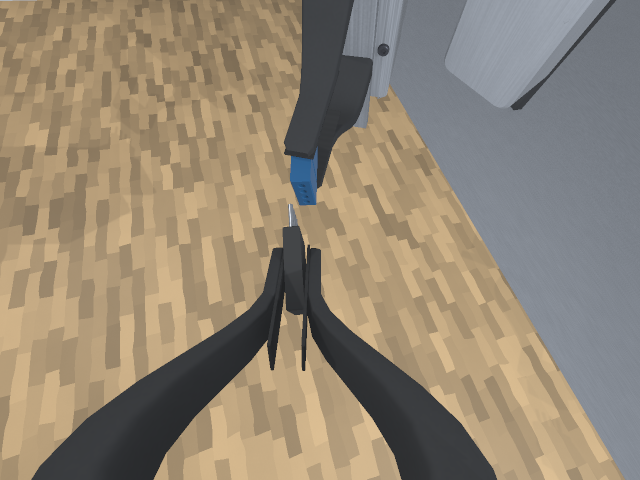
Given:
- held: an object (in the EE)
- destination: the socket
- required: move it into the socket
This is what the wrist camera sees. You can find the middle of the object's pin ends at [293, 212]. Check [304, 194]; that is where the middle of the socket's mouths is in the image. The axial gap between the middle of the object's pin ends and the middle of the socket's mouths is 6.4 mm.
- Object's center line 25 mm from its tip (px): [298, 297]
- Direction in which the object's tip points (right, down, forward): [-0.09, -0.94, 0.33]
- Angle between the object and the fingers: 35°
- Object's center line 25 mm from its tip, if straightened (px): [288, 298]
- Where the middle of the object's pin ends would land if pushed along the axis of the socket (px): [294, 193]

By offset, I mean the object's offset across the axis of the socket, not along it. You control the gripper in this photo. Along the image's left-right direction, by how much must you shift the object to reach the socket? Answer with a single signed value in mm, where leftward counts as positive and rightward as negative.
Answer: -3.1 mm

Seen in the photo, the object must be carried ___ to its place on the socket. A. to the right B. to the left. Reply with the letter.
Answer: A

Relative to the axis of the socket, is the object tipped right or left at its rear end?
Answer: Right

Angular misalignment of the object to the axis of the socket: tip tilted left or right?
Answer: Left
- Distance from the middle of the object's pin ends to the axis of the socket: 3.2 mm
